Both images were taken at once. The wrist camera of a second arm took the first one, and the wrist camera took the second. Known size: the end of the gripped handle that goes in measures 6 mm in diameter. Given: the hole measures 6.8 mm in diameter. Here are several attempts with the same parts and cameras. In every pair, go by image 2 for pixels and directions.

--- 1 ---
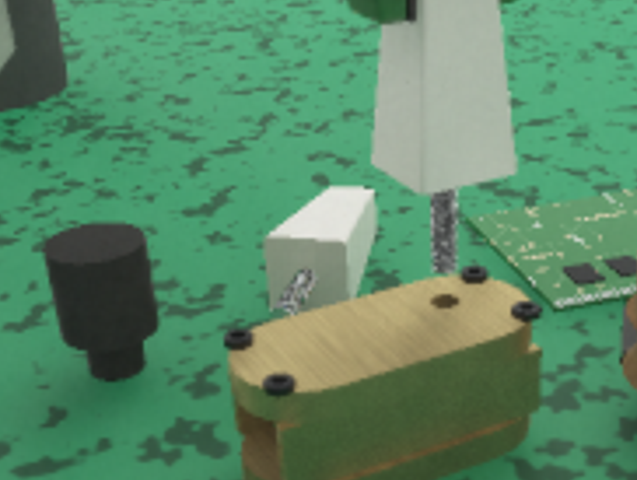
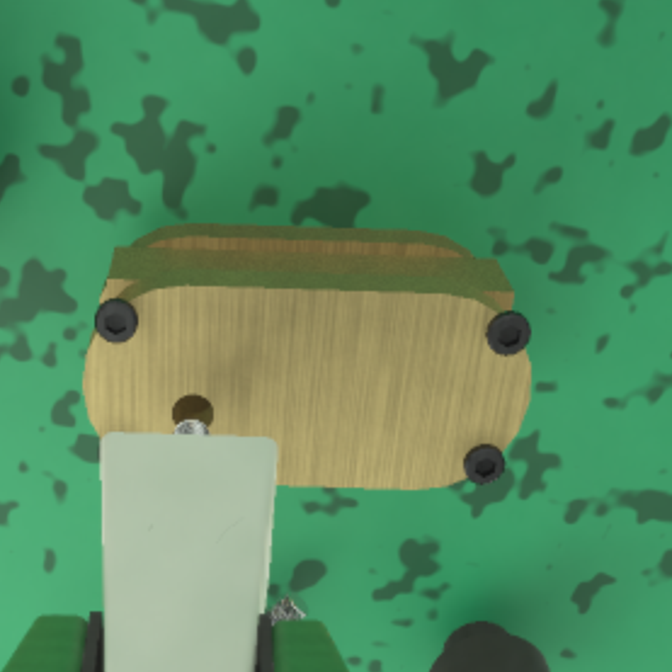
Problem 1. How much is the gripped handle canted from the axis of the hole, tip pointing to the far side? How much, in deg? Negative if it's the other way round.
0

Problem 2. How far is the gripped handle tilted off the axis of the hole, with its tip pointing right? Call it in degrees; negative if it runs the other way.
0

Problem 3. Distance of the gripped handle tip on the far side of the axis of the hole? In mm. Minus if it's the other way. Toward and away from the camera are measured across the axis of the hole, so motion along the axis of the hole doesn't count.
0.0
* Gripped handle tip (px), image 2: (191, 436)
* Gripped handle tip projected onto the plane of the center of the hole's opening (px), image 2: (192, 414)

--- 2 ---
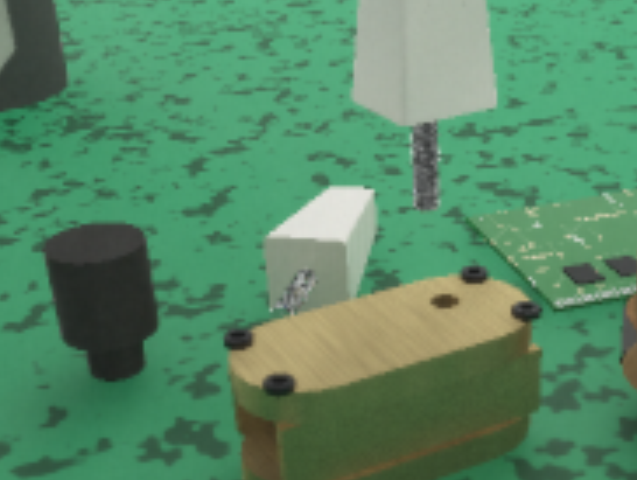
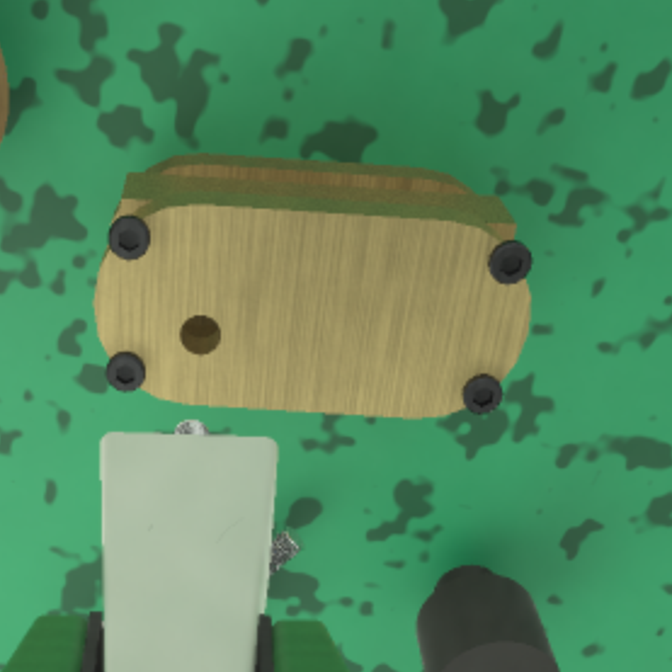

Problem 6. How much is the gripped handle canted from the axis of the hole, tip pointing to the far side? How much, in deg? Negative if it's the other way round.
0

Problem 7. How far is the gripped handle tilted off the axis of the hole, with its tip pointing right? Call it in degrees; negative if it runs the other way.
0

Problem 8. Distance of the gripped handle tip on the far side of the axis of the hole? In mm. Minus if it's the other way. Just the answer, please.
8.6
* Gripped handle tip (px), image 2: (191, 436)
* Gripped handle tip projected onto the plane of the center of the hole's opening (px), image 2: (194, 384)
